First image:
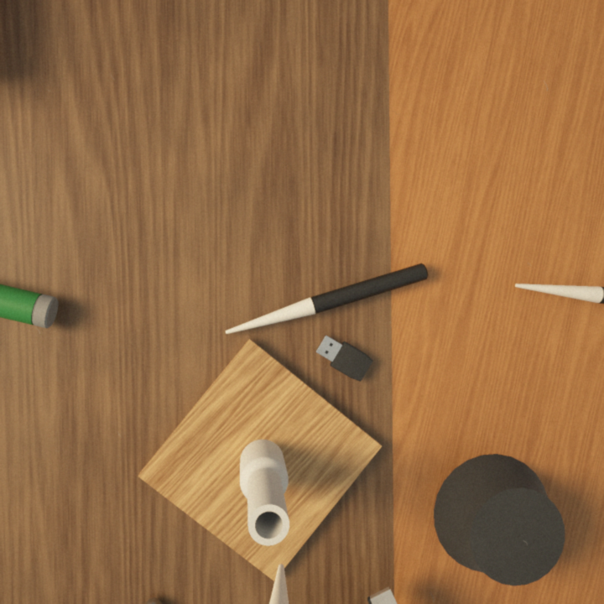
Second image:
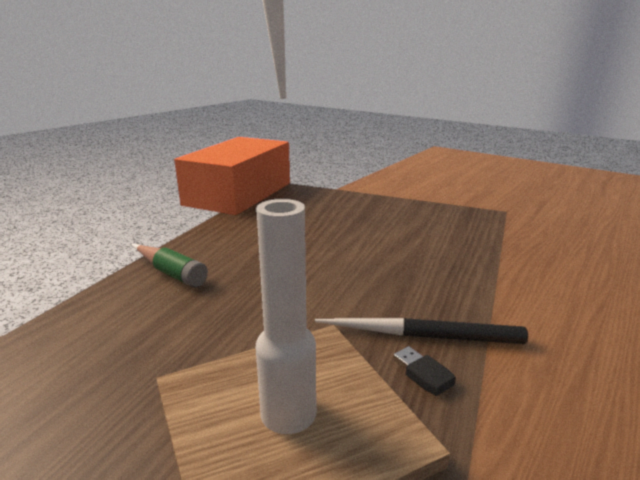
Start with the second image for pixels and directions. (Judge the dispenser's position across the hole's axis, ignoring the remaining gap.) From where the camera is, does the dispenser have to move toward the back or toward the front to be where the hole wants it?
back

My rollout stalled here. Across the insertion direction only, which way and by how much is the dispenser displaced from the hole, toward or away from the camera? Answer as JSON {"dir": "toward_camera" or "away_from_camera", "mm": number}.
{"dir": "toward_camera", "mm": 2.2}

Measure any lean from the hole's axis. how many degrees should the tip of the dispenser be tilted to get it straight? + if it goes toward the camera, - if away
-2°

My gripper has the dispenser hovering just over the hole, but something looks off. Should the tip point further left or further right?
Further left.

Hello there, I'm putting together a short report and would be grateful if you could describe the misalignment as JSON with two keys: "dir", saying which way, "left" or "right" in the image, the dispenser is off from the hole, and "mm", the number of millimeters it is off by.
{"dir": "right", "mm": 2.3}

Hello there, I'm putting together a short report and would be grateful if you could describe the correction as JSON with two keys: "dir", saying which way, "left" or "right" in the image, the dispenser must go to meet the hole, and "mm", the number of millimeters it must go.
{"dir": "left", "mm": 2.3}
